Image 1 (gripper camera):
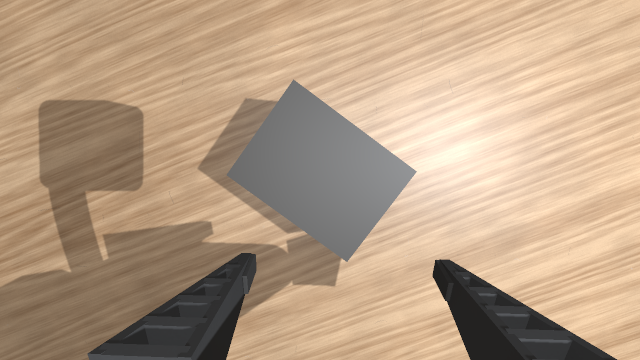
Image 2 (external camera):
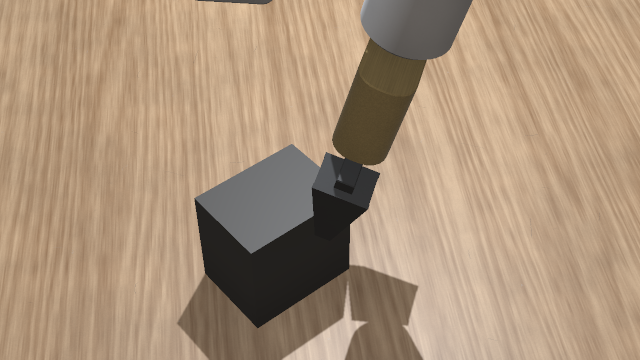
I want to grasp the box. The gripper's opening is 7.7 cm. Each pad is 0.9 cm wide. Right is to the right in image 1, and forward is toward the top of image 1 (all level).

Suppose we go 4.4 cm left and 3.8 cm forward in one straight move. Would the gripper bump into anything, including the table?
No.
